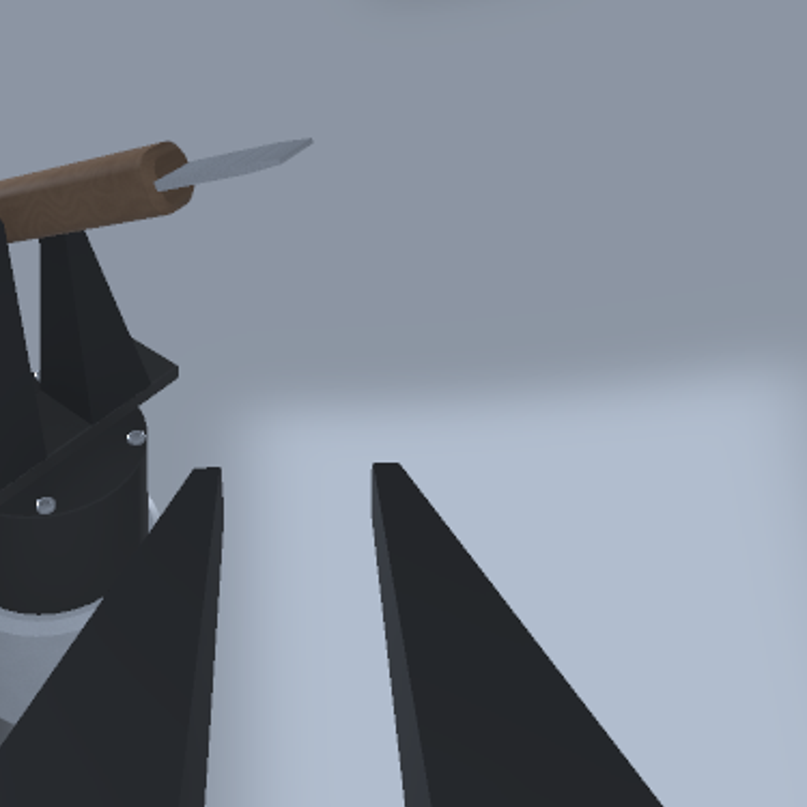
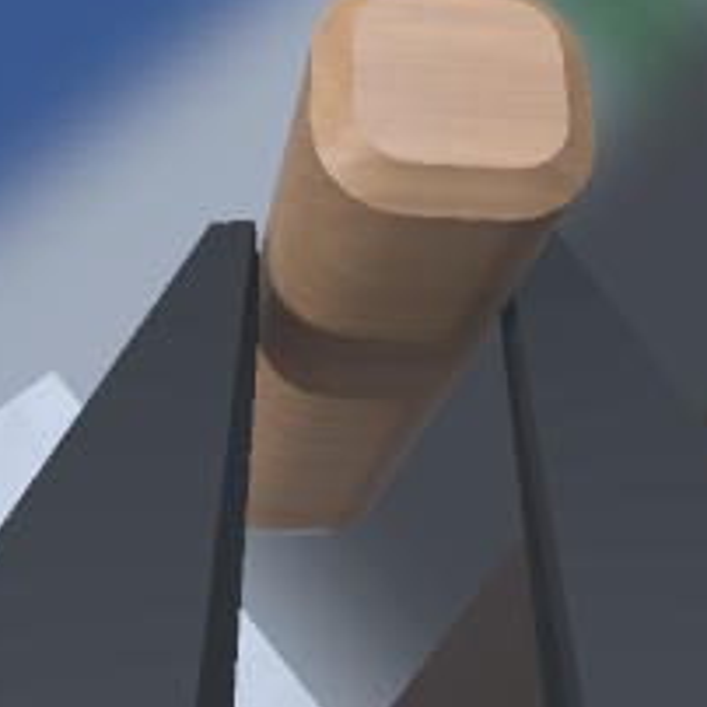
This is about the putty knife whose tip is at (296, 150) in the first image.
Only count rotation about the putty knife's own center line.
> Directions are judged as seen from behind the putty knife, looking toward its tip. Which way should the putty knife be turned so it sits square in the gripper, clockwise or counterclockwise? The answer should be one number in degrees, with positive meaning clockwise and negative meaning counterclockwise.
0

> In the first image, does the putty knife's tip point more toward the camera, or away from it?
Toward
